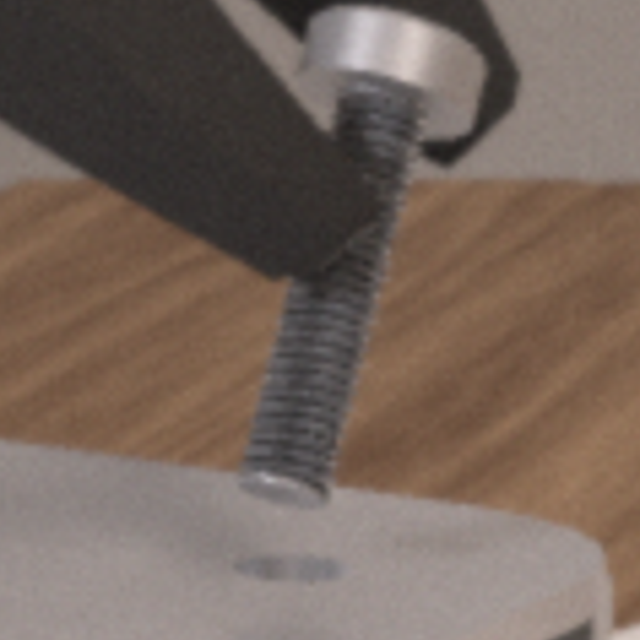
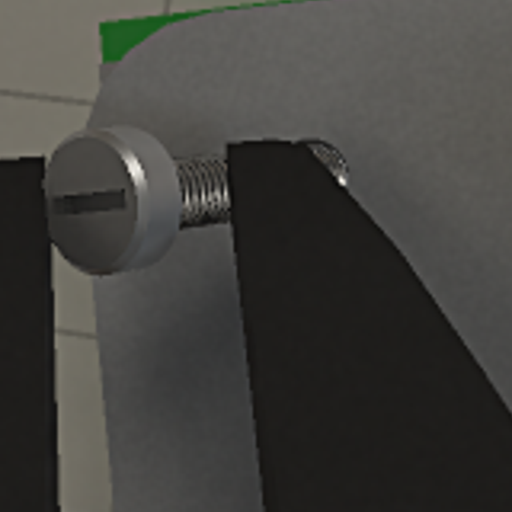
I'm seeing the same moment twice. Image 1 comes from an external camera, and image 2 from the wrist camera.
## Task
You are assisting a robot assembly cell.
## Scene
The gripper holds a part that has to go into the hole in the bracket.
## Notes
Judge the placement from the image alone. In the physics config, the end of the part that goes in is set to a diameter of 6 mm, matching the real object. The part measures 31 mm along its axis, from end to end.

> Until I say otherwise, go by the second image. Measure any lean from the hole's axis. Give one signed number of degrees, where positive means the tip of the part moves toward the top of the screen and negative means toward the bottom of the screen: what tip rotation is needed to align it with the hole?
-2
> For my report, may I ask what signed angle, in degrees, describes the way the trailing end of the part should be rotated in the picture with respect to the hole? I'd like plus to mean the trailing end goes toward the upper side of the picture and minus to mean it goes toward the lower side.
+2°
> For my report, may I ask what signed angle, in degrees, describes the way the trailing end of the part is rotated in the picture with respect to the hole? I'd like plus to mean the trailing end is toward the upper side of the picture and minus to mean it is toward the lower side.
-2°
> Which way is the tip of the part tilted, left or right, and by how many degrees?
Right, 29 degrees
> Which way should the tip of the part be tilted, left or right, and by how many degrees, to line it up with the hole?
Left, 29 degrees
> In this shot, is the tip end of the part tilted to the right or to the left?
It's tilted to the right.
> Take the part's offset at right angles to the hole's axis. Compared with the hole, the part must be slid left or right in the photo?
Left
